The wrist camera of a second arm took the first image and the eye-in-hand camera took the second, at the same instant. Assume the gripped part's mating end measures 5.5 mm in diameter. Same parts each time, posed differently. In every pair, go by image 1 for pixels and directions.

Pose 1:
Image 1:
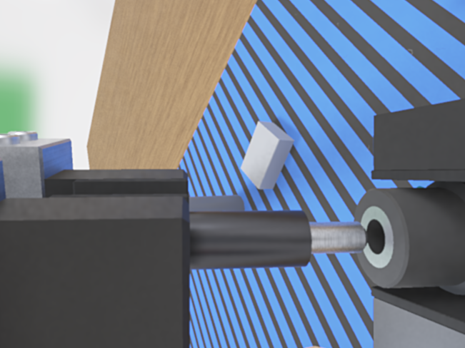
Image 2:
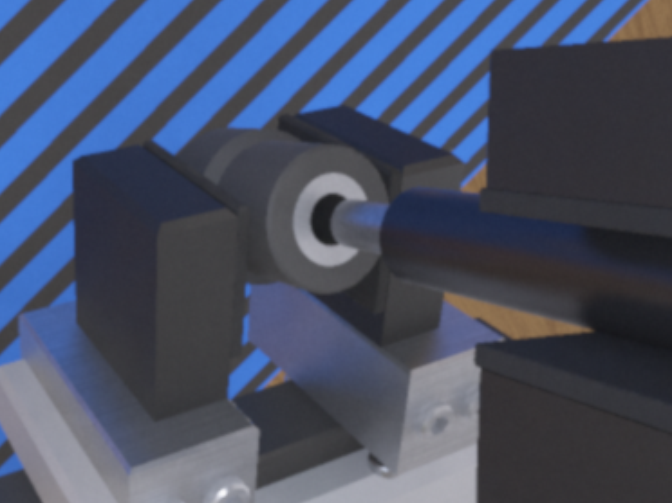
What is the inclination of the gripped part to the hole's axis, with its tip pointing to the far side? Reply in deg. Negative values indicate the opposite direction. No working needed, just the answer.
0
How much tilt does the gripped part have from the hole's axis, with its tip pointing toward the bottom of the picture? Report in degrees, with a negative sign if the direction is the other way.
0
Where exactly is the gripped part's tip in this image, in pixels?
(362, 236)

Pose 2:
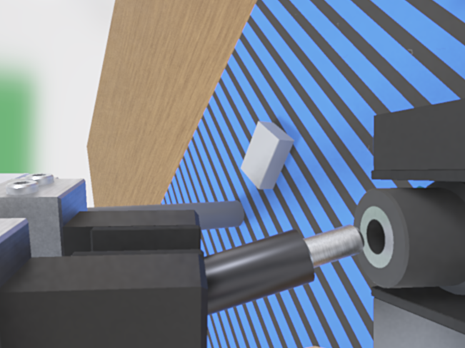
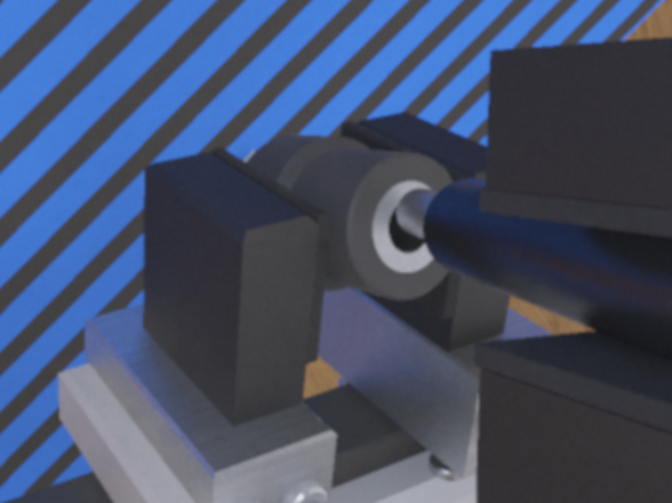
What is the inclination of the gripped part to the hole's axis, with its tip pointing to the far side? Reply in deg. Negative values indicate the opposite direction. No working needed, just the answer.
-4
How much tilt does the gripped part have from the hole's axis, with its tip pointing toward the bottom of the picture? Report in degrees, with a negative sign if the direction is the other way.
-16
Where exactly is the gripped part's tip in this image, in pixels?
(358, 237)

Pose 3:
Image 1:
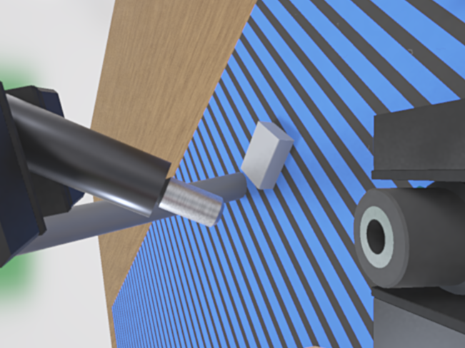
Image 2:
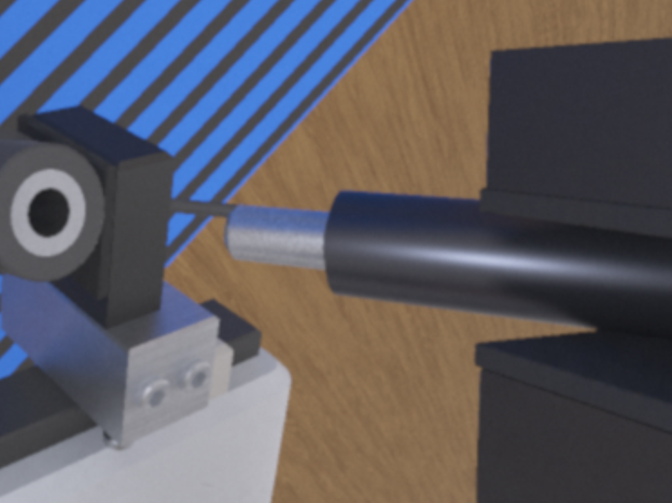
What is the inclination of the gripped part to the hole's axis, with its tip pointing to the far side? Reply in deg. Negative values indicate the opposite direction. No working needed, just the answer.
8
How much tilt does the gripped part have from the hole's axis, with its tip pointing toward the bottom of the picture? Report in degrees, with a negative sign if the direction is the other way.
22
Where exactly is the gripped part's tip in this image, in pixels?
(219, 213)

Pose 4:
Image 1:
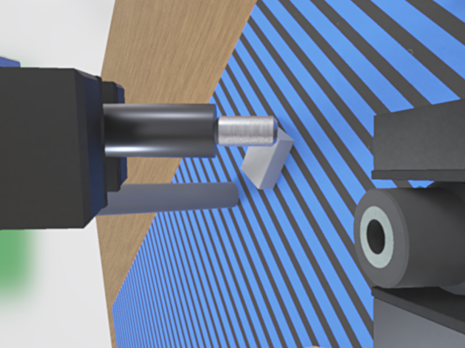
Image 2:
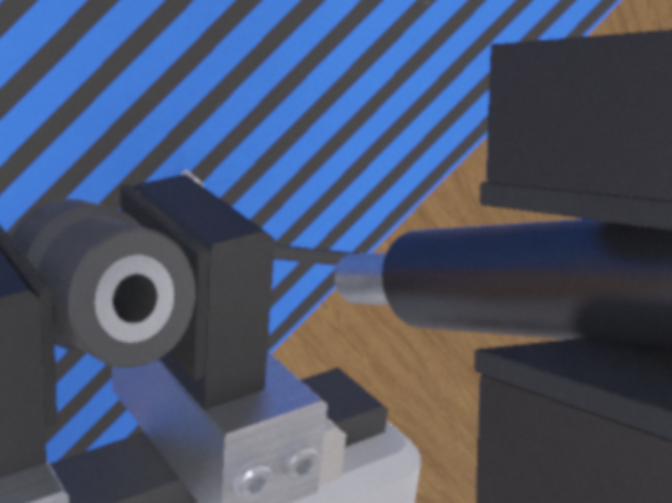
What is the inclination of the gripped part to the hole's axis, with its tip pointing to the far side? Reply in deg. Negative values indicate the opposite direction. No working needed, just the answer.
-10
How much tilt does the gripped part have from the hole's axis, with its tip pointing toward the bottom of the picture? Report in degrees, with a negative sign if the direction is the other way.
2
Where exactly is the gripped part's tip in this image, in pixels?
(276, 131)

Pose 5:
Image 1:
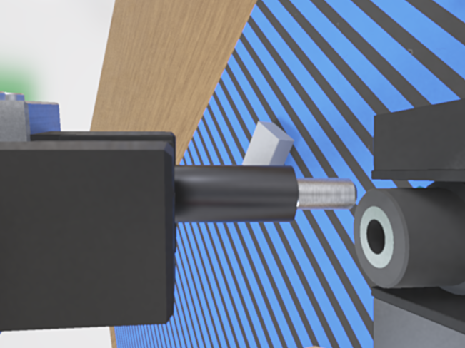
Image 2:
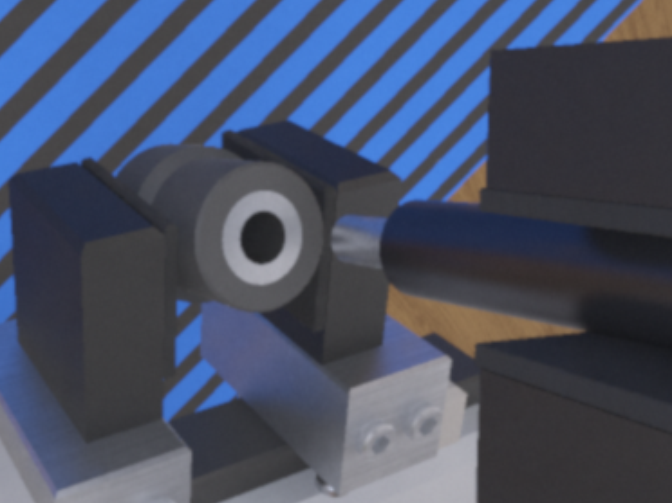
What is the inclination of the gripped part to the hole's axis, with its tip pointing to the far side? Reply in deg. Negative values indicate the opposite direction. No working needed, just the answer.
-2
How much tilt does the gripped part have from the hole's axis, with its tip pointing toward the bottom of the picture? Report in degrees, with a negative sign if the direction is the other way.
1
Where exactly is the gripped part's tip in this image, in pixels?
(352, 193)
